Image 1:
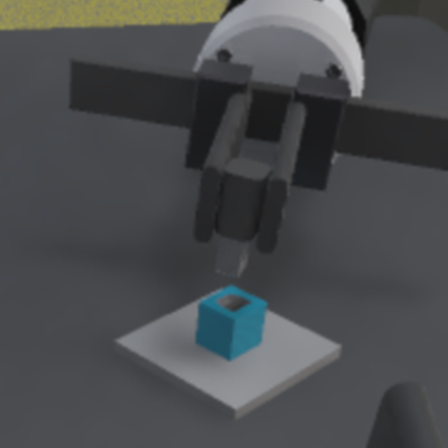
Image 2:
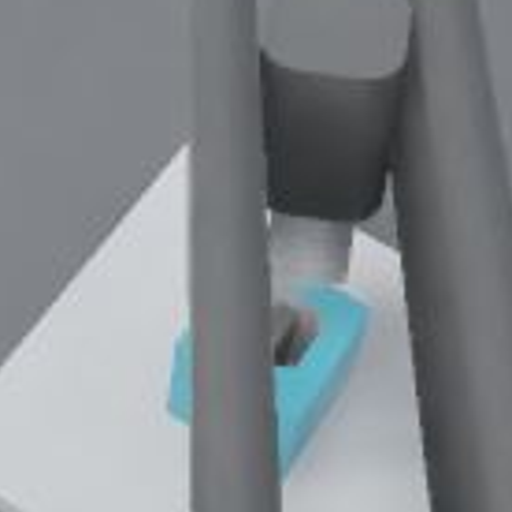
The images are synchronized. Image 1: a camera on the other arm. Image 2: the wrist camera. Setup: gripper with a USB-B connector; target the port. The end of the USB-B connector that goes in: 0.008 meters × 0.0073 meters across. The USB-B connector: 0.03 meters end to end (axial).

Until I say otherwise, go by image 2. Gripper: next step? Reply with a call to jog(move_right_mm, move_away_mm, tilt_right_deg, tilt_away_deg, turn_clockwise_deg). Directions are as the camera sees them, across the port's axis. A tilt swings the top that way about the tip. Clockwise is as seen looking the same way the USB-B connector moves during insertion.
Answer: jog(-1.6, -1.6, 4, -1, 23)
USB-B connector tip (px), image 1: (229, 268)
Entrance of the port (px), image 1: (233, 302)
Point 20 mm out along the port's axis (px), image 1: (240, 239)
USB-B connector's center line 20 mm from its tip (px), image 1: (241, 204)
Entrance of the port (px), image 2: (275, 325)
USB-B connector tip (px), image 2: (310, 252)
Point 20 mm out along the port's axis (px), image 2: (302, 207)
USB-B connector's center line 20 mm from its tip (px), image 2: (327, 110)
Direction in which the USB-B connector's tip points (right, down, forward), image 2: [0.00, 0.64, 0.76]
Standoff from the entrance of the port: 11.2 mm
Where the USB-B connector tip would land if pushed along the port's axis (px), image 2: (294, 315)
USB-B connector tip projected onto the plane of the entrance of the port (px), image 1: (225, 303)
